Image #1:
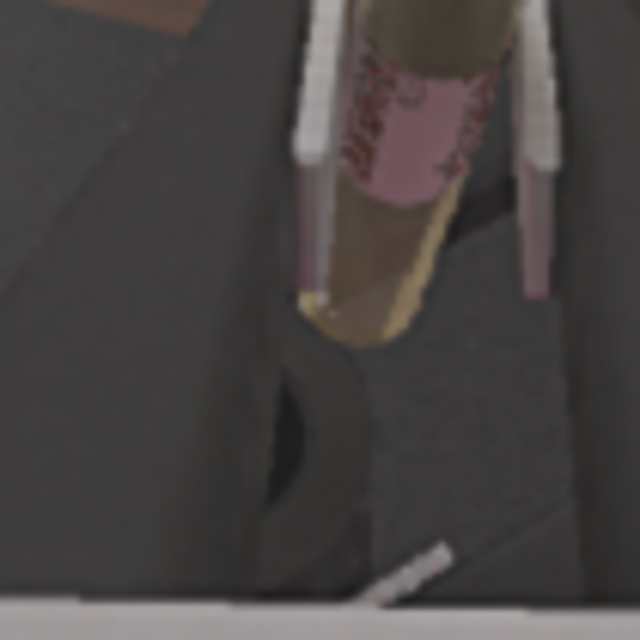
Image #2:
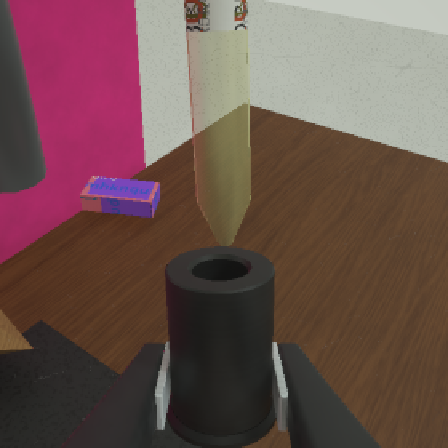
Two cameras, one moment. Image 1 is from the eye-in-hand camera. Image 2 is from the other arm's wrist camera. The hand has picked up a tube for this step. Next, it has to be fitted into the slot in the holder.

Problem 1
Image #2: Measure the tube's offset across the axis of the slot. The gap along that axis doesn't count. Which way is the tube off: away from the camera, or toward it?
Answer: toward

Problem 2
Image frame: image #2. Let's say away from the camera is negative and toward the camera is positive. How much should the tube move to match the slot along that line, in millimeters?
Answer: -11 mm

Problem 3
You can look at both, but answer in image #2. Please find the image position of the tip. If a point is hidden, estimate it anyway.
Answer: (225, 243)

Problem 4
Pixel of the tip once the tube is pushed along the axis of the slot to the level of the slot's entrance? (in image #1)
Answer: (344, 358)

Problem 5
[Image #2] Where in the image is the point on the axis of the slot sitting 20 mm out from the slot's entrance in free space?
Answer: (218, 172)

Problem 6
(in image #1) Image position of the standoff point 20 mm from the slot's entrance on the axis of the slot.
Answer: (230, 354)

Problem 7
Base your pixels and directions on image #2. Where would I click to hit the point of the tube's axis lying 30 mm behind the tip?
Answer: (218, 72)

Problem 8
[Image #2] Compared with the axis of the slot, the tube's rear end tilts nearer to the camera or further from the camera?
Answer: nearer

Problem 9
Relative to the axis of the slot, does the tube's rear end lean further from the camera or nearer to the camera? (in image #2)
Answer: nearer

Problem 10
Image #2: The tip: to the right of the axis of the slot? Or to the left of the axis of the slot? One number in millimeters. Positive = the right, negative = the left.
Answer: 1

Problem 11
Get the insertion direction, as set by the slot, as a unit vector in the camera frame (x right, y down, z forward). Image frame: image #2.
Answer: [0.02, 0.94, 0.34]

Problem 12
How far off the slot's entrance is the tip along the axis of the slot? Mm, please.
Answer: 9 mm

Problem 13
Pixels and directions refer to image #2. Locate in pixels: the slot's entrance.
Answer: (219, 266)

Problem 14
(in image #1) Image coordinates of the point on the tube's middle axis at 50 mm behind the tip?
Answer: (430, 35)

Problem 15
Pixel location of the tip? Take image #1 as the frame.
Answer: (348, 319)

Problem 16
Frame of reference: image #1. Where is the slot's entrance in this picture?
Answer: (233, 435)

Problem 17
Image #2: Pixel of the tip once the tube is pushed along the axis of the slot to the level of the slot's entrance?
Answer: (225, 290)
